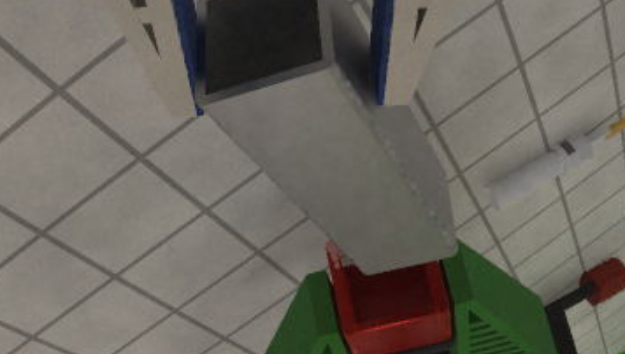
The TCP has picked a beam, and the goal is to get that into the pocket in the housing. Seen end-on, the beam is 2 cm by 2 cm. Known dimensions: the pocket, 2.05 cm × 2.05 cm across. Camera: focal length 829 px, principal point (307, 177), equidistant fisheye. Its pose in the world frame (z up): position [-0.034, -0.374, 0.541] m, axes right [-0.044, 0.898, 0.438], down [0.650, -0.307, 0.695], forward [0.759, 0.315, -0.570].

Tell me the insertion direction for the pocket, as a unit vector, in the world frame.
[0.96, 0.28, -0.08]
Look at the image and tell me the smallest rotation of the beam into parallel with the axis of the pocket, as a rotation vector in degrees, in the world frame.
[-2, 4, -12]
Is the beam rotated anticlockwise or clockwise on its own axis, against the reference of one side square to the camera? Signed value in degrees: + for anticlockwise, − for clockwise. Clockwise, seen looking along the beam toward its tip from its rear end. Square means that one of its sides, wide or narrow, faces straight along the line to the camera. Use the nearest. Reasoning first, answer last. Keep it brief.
Across its tip, its midline runs from (358, 231) to (451, 209)
Square to the camera, that would run from (364, 249) to (444, 191)
So it's rolled about 26° clockwise
So: -26
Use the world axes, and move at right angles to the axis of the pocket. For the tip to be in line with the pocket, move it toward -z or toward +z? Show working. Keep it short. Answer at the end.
Move to the right ≈ -6.4 mm, along [-0.24, 0.91, 0.33]
Move further from the camera ≈ 1.3 mm, along [-0.17, 0.30, -0.94]
z: -6.4 × 0.33 + 1.3 × -0.94 = -3.3 mm
So: -z
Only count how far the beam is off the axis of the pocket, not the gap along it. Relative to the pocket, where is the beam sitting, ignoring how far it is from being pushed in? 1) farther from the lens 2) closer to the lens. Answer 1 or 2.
2
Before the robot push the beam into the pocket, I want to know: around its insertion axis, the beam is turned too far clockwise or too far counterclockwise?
Too far clockwise
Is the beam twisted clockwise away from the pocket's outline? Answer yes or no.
Yes
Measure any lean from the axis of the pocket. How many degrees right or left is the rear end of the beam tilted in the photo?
12° left.
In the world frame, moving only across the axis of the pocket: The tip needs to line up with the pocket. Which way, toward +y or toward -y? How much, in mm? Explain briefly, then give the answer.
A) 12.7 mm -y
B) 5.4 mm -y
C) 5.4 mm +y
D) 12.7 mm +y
Move to the right ≈ -6.4 mm, along [-0.24, 0.91, 0.33]
Move further from the camera ≈ 1.3 mm, along [-0.17, 0.30, -0.94]
y: -6.4 × 0.91 + 1.3 × 0.3 = -5.4 mm
So: B
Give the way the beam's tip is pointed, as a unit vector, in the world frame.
[0.88, 0.47, -0.01]
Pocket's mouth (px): (385, 274)
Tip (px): (404, 220)
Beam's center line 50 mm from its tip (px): (311, 95)
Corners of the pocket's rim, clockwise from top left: (335, 246), (418, 226), (438, 303), (351, 324)
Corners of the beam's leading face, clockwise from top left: (353, 188), (444, 166), (459, 255), (362, 276)
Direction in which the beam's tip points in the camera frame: [0.38, 0.42, 0.82]
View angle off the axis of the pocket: 23°
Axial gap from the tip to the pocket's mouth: 28.8 mm
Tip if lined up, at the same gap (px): (372, 221)
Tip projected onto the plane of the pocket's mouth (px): (413, 274)
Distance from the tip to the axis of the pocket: 6.5 mm
